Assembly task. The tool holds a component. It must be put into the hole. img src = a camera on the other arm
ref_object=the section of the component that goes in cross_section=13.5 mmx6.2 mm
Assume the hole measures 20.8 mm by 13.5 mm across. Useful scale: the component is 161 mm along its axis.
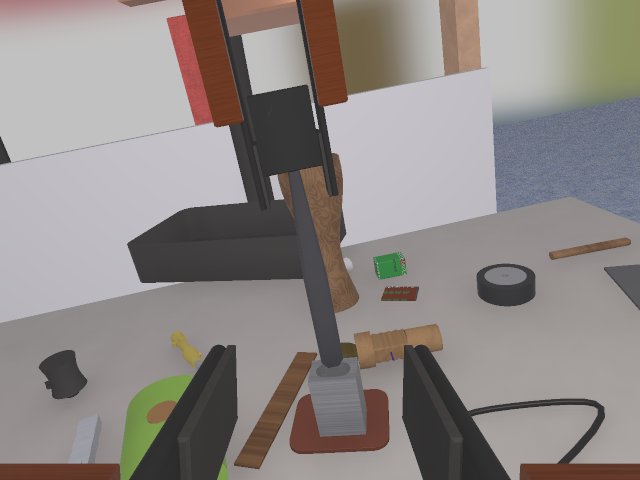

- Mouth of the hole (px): x=333, y=369
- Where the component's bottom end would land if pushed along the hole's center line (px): x=333, y=365
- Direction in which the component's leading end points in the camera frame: [0.18, 0.92, 0.36]

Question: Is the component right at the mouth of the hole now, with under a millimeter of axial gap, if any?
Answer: Yes
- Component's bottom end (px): x=333, y=365

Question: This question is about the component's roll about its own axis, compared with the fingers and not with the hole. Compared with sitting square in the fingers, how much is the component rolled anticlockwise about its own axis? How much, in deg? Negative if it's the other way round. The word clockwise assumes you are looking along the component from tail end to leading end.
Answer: 0.8

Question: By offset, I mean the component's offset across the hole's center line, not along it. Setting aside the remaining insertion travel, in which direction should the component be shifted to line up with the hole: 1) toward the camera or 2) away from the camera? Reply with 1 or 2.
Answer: 1

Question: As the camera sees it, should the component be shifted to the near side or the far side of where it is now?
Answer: the near side

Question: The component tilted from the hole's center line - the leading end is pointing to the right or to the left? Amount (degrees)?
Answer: 0.0°
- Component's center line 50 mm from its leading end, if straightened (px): x=318, y=292
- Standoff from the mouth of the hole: 0.0001 m
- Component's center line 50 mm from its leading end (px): x=318, y=292
